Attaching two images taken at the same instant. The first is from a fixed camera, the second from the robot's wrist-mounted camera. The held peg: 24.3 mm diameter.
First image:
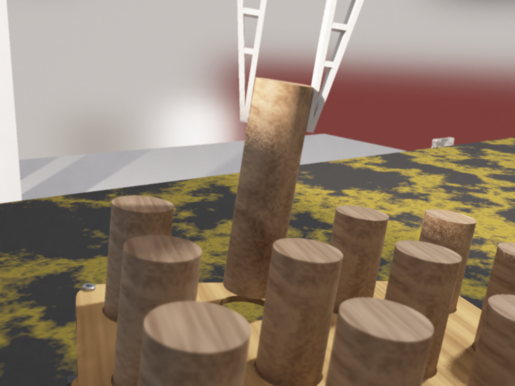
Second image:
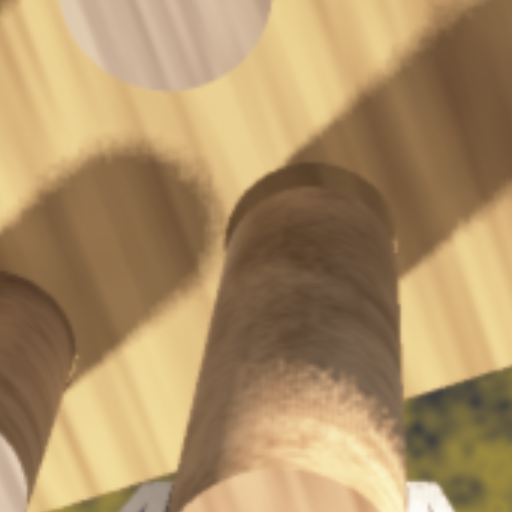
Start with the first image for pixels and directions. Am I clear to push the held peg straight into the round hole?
Yes. It's lined up and straight, so slide it straight in.

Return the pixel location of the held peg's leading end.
(249, 286)

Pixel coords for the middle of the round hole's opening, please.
(247, 307)

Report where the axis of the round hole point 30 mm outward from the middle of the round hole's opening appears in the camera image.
(255, 244)

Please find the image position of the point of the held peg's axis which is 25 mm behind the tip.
(258, 233)

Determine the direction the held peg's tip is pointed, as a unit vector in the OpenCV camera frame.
[-0.16, 0.96, 0.24]

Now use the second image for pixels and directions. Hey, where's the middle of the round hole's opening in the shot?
(312, 245)

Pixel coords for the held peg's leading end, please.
(311, 270)

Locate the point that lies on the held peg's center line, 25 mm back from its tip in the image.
(305, 335)

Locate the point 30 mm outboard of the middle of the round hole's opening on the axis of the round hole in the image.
(310, 322)

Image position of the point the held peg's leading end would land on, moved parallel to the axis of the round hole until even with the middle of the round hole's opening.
(311, 246)

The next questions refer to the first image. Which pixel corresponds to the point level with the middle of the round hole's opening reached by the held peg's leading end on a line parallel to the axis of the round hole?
(247, 307)

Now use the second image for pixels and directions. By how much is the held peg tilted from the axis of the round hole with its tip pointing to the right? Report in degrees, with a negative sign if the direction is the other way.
+1

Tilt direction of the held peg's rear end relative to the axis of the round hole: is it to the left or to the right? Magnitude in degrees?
left, 1°

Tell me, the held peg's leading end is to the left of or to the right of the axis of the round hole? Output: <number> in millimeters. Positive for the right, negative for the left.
0.0
